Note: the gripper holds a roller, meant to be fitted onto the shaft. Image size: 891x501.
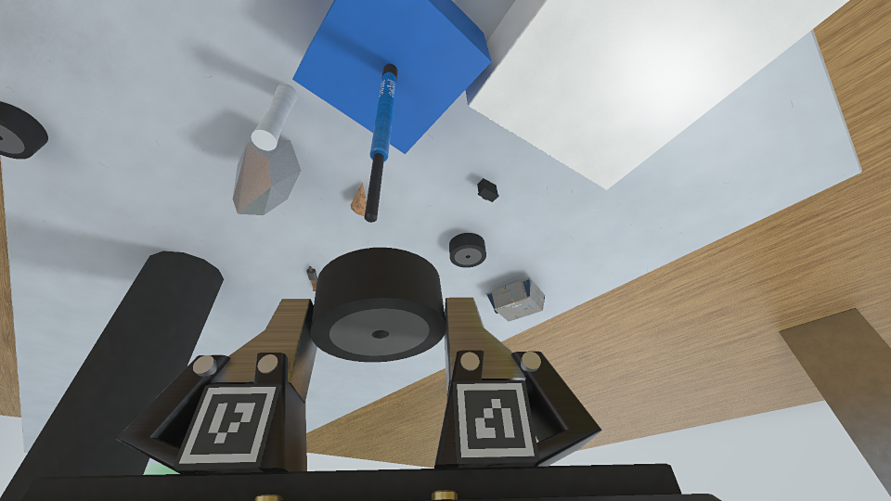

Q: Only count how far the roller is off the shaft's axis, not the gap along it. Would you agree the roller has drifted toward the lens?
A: No
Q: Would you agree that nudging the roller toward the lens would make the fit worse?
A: No
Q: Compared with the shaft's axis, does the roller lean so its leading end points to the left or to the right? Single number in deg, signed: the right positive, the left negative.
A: -5
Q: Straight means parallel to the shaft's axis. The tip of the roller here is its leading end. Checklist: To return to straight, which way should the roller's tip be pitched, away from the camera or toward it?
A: The tip should be pitched 2° toward the camera.
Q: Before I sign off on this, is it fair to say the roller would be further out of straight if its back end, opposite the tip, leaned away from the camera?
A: No
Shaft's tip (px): (370, 219)
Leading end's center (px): (379, 284)
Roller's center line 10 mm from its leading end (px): (380, 312)
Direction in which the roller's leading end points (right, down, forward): [-0.11, -0.76, 0.64]
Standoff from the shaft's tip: 26.8 mm
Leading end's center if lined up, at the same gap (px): (362, 281)
